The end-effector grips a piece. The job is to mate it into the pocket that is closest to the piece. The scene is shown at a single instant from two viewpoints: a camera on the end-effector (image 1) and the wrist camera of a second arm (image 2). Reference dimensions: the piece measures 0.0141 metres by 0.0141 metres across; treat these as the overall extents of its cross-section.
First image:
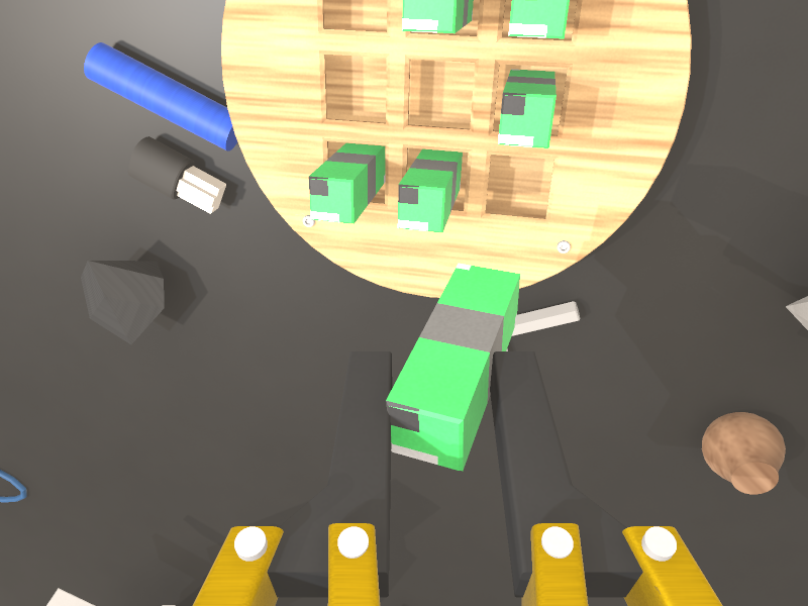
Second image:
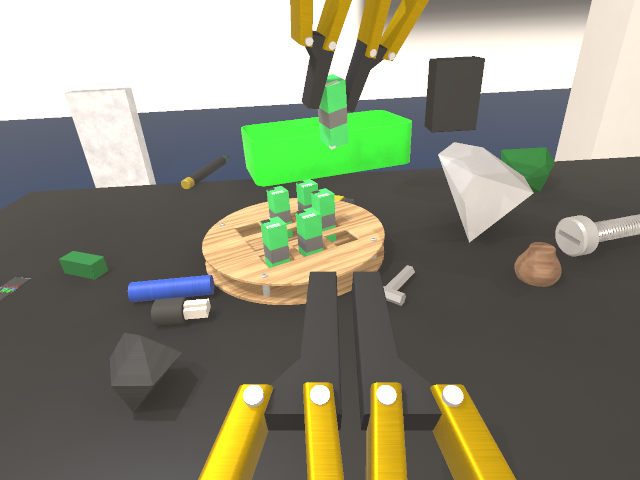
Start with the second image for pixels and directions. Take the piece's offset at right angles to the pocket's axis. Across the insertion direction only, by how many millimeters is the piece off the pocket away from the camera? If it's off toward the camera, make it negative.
-2 mm
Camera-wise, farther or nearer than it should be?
Nearer
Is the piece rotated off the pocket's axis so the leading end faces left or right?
right
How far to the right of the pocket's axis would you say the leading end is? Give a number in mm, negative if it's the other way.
-3
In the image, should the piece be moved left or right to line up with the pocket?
Right
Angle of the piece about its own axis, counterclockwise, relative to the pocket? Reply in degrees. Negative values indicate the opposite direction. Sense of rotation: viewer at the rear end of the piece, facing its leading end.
+1
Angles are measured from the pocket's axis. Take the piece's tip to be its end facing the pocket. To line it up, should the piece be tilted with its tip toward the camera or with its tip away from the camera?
Tilt it 14° with its tip toward the camera.
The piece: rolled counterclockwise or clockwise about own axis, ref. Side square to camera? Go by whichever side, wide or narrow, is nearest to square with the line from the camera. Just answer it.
counterclockwise
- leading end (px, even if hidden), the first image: [488, 291]
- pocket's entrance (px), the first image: [518, 188]
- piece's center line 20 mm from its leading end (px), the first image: [463, 348]
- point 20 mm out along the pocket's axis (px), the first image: [515, 208]
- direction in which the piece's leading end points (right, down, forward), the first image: [0.36, -0.60, 0.71]
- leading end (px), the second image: [334, 142]
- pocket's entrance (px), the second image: [341, 236]
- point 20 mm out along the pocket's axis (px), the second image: [340, 213]
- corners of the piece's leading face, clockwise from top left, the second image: [322, 142], [337, 136], [347, 143], [332, 149]
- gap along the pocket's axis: 76 mm
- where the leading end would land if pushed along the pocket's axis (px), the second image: [337, 238]
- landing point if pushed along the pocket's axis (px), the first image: [507, 188]
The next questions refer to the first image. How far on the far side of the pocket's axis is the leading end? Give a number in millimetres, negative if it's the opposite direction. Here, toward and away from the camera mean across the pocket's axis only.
+1
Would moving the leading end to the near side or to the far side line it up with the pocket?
near side
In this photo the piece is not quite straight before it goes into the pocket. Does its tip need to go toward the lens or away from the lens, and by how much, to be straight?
Away from the lens, 12°
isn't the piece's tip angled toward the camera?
yes
